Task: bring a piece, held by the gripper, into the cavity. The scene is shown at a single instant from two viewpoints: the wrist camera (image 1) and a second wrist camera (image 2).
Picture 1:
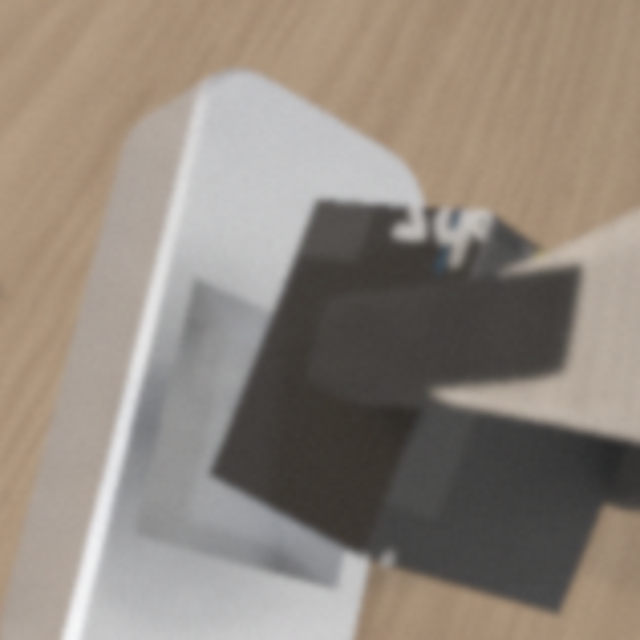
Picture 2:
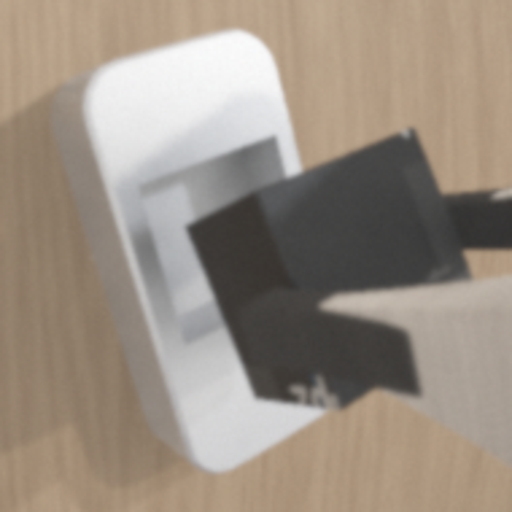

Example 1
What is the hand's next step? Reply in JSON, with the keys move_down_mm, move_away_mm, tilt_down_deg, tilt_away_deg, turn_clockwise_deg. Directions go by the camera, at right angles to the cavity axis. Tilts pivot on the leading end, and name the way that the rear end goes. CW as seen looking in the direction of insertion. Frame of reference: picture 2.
{"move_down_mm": -6.6, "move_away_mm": -4.7, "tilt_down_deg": 13, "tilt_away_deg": 11, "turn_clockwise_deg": 0}
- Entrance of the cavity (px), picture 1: (270, 440)
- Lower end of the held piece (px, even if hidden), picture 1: (363, 381)
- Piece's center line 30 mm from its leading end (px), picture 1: (508, 427)
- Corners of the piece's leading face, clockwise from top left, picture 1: (315, 202), (489, 305), (401, 535), (210, 471)
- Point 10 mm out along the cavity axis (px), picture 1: (308, 437)
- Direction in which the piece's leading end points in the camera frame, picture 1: [-0.42, -0.19, 0.89]
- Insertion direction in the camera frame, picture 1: [-0.48, 0.09, 0.87]
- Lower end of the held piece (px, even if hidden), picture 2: (293, 278)
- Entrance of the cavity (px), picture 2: (233, 237)
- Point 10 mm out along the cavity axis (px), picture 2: (255, 241)
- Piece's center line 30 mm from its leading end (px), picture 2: (370, 261)
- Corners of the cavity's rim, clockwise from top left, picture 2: (137, 185), (276, 134), (311, 281), (185, 345)
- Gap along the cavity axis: 21 mm
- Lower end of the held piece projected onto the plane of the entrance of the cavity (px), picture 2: (242, 265)
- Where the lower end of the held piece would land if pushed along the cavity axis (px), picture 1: (277, 393)
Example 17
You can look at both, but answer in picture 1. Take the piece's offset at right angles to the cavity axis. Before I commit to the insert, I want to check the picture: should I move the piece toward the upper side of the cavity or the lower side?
Move it toward the lower side in the picture.
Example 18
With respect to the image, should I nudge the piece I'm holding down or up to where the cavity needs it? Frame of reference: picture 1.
down
